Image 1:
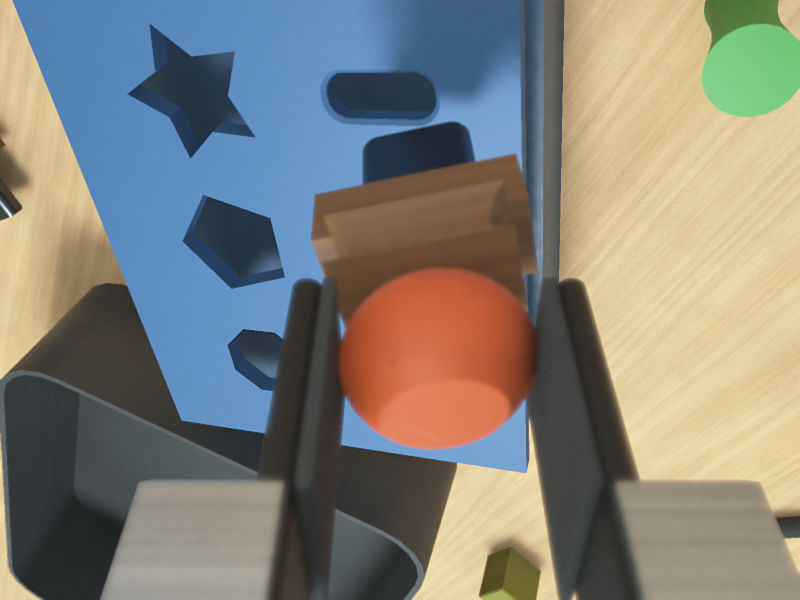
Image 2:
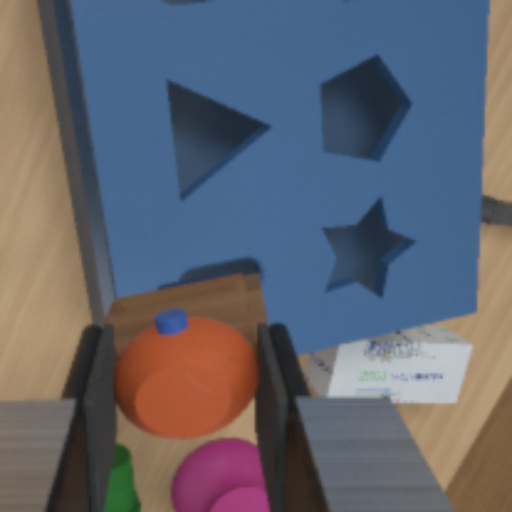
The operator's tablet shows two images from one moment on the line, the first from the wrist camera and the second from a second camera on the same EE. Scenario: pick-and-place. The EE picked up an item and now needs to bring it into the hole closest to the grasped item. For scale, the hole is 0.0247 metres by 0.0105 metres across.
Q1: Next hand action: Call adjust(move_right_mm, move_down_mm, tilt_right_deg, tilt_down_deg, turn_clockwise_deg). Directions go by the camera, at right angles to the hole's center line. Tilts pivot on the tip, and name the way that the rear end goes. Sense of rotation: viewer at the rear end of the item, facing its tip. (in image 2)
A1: adjust(11.8, 2.9, 19, 3, 5)

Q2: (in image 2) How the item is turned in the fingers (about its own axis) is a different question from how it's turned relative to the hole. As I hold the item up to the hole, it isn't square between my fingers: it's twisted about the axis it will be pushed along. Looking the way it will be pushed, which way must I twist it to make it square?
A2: Clockwise

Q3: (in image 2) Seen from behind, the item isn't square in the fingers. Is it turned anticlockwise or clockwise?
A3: anticlockwise
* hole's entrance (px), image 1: [378, 98]
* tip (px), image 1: [416, 144]
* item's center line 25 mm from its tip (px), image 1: [423, 218]
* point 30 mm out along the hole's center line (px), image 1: [329, 164]
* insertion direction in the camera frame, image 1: [0.27, -0.60, 0.75]
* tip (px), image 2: [194, 291]
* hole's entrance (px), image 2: [221, 282]
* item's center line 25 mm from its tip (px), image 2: [191, 321]
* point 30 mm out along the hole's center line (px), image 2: [259, 319]
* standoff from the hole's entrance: 12.7 mm
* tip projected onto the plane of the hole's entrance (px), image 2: [181, 276]
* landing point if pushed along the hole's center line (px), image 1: [432, 117]
